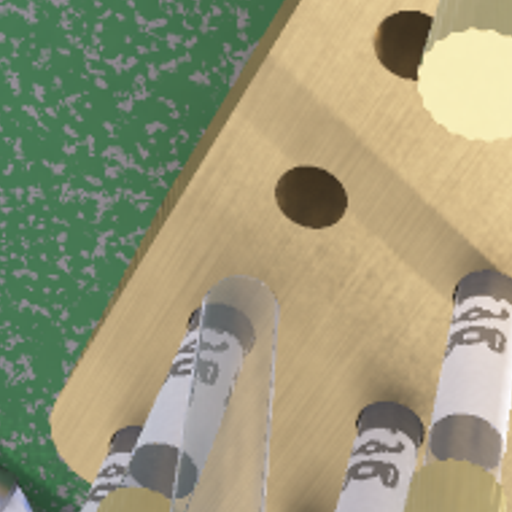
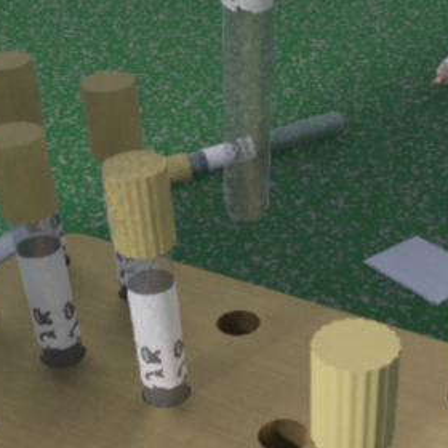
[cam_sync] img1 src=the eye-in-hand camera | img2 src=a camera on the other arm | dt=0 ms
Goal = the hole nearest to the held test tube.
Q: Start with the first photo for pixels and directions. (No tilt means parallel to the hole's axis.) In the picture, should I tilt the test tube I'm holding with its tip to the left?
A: No

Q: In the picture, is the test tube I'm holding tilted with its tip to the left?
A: Yes

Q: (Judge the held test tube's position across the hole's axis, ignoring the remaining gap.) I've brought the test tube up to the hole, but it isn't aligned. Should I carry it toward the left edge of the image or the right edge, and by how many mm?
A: The right edge, 3 mm

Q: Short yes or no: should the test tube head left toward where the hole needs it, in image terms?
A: No

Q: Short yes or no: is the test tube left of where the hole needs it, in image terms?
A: Yes

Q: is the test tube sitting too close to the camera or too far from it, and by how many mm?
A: too close to the camera, 2 mm

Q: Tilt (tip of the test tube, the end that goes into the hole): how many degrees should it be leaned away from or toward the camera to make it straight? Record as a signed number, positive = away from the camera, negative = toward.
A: -7°

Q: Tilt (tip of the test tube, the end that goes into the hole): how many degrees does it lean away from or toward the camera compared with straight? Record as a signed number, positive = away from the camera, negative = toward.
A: 7°

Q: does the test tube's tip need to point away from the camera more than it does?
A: no
